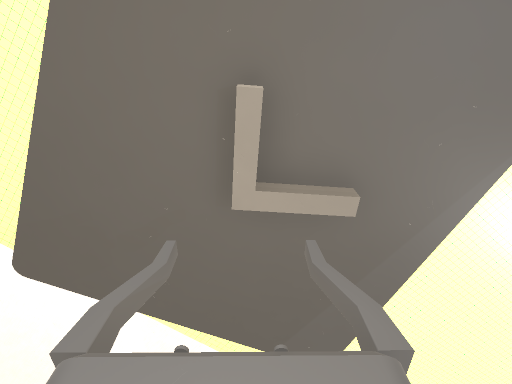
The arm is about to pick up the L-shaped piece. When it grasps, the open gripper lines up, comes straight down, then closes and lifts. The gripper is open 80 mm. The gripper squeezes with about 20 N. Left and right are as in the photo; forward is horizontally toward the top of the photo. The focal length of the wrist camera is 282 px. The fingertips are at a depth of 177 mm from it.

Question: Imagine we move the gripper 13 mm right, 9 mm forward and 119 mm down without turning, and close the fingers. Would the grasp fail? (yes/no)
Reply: no

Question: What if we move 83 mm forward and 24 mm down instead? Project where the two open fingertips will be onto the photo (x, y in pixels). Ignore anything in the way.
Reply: [170, 104] and [308, 104]

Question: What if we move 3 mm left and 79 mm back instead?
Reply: [185, 334] and [293, 334]

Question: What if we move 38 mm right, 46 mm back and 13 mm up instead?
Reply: [238, 317] and [360, 316]

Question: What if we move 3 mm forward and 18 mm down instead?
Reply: [182, 229] and [301, 228]

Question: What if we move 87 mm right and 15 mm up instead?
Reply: [321, 263] and [459, 262]

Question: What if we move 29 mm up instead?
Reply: [163, 280] and [314, 280]

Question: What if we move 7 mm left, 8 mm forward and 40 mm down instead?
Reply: [179, 206] and [287, 206]

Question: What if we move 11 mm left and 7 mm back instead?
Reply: [161, 257] and [287, 256]
